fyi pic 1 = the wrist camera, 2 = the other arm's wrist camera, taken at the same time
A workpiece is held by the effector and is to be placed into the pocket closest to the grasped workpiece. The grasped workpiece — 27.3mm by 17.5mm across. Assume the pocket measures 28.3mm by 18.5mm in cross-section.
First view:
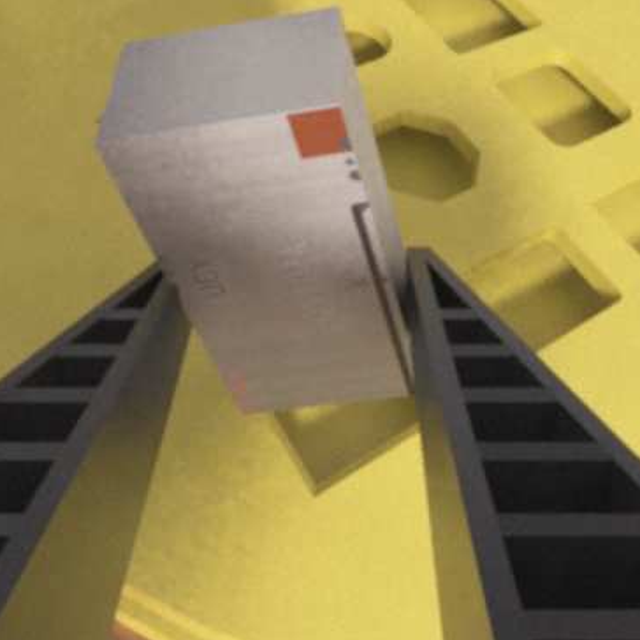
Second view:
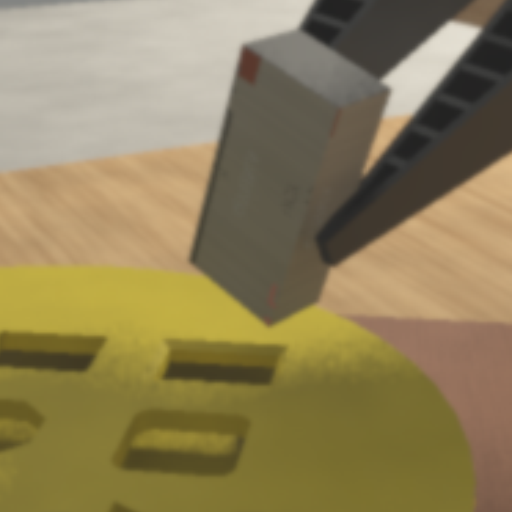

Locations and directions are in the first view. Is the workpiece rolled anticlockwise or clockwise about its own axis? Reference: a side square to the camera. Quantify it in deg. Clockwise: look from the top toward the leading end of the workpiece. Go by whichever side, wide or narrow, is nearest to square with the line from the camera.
19.2° clockwise

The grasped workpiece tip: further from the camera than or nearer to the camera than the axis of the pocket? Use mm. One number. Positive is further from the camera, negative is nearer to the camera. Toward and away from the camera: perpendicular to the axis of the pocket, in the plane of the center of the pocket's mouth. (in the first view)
-7.1

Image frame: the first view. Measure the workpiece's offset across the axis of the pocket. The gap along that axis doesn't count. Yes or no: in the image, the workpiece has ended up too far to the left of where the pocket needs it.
Yes

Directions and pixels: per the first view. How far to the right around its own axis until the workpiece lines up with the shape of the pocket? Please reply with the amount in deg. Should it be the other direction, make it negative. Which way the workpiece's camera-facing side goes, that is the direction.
33.2

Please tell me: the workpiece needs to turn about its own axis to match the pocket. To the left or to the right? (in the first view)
Right

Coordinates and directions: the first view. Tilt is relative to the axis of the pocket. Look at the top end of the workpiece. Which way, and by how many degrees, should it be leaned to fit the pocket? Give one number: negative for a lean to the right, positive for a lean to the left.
-21.0°

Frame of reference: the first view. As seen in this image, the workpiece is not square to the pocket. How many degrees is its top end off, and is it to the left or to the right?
21.0 degrees, to the left
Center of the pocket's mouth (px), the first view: [356, 391]
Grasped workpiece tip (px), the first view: [332, 351]
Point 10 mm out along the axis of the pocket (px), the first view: [367, 362]
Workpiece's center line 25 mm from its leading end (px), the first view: [293, 251]
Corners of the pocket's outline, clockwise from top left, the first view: [260, 384], [390, 315], [450, 398], [317, 480]
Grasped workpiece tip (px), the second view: [252, 282]
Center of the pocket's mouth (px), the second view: [217, 361]
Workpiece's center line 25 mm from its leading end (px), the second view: [278, 196]
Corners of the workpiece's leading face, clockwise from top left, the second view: [187, 261], [238, 239], [318, 302], [268, 328]
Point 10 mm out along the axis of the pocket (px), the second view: [215, 323]
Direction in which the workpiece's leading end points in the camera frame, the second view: [-0.20, 0.78, 0.59]
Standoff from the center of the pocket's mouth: 21.2 mm
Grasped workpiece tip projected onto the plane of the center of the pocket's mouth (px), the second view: [254, 363]
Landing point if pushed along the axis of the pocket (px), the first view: [312, 416]
